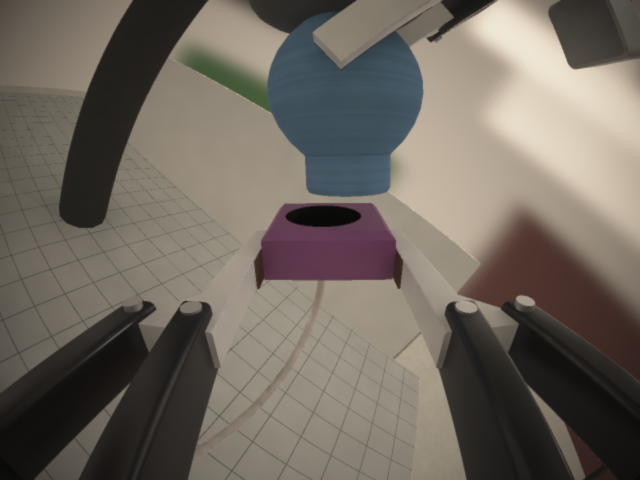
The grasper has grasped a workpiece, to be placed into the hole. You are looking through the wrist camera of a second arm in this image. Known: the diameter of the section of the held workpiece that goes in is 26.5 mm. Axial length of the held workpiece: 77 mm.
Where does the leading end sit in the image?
(348, 189)
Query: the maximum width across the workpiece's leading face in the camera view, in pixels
79
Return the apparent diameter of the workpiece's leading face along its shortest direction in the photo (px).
12
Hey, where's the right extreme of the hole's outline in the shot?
(361, 215)
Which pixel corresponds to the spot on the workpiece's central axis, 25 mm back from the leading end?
(346, 110)
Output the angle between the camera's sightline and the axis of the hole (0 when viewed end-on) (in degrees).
74
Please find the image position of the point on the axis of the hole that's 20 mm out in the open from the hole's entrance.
(322, 159)
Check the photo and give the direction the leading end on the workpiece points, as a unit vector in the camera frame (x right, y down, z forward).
[0.04, 0.95, 0.32]
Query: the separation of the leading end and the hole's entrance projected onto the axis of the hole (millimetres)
11
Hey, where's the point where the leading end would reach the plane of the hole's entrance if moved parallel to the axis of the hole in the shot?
(347, 223)
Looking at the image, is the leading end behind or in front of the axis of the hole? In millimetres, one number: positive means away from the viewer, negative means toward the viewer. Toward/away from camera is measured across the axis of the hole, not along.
-10
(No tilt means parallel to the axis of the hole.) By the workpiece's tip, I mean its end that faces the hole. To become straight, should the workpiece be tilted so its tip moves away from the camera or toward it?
It should be tilted so its tip moves away from the camera.
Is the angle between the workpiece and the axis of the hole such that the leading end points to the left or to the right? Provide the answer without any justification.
Right
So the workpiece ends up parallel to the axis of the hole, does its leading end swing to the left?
Yes
